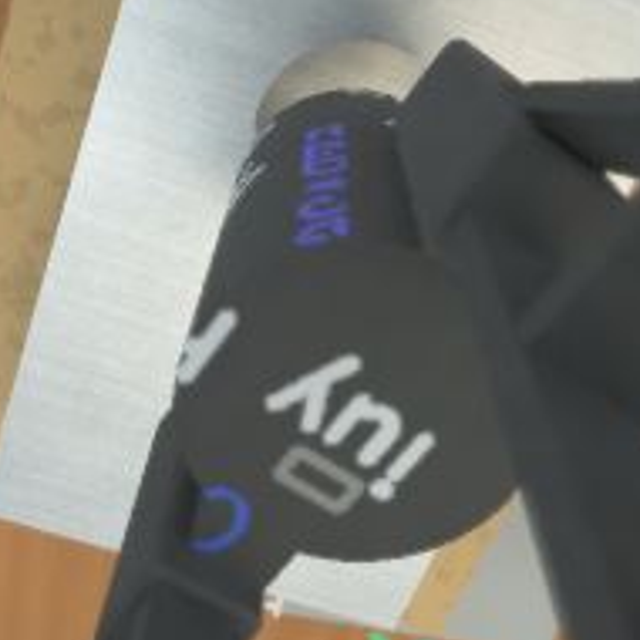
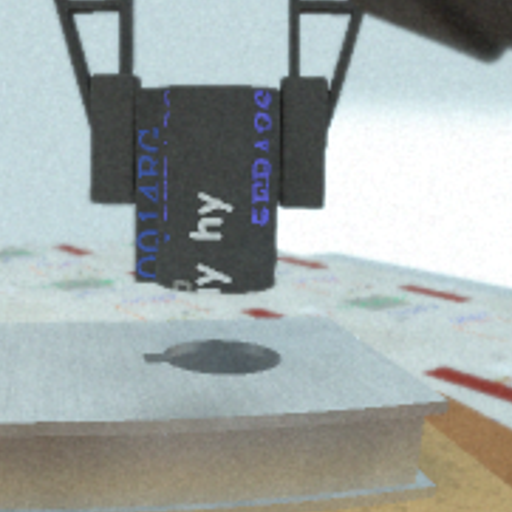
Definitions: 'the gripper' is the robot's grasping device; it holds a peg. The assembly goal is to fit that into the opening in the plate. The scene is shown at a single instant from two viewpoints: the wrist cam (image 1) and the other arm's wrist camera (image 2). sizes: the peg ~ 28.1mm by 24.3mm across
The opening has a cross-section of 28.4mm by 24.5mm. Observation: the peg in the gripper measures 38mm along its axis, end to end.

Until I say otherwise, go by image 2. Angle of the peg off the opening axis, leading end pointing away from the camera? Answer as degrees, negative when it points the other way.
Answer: 0
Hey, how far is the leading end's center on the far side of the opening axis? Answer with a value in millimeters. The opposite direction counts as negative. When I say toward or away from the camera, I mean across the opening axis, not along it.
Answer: -0.3
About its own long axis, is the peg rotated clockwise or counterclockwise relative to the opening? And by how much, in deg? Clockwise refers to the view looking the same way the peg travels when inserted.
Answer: clockwise, 15°
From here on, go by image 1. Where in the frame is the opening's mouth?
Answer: x=355, y=143
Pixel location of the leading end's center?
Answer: x=351, y=203
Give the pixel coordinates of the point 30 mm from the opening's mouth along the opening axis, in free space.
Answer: x=364, y=243
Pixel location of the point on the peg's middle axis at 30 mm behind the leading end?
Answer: x=357, y=348
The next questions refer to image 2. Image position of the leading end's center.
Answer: x=215, y=282
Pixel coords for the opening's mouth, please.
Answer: x=222, y=356
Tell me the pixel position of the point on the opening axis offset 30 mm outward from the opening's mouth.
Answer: x=226, y=210
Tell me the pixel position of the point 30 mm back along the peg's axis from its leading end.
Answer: x=218, y=131
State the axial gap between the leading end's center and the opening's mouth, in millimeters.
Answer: 15.5 mm
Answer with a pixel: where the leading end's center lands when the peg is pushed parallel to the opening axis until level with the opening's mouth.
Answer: x=212, y=356
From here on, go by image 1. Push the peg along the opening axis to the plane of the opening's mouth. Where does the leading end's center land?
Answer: x=348, y=156
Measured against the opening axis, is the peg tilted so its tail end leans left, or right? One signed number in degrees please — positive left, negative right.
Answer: 0
